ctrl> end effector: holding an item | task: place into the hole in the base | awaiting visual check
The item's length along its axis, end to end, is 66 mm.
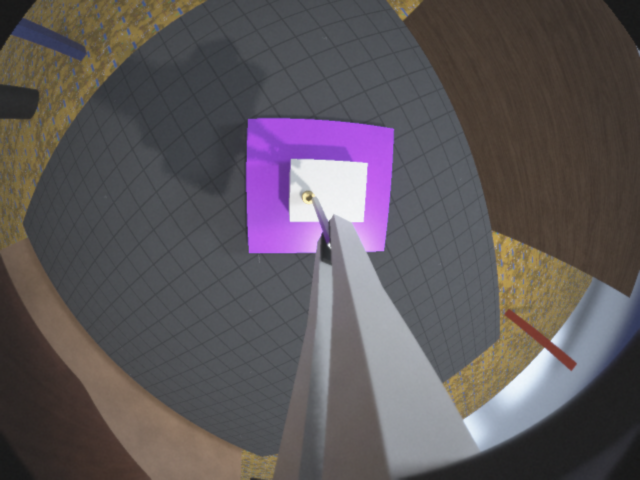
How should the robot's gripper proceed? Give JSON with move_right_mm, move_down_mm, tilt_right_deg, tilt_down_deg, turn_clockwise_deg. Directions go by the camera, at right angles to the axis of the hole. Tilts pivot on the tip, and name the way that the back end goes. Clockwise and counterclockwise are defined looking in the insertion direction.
{"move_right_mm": -3.2, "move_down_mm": -0.2, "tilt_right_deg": 0, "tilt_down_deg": -9, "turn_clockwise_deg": -24}
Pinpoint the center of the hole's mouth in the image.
(308, 197)
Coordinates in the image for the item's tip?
(314, 199)
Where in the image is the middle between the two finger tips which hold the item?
(334, 230)
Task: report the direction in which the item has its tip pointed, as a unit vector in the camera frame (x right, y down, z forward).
[-0.14, -0.45, 0.88]
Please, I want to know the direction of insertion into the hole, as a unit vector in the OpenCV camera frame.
[-0.15, -0.30, 0.94]
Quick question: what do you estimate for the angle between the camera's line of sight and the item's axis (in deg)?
18
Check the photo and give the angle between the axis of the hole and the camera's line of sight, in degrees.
9
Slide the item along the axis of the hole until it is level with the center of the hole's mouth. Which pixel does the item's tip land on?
(313, 198)
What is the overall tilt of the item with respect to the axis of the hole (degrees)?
9
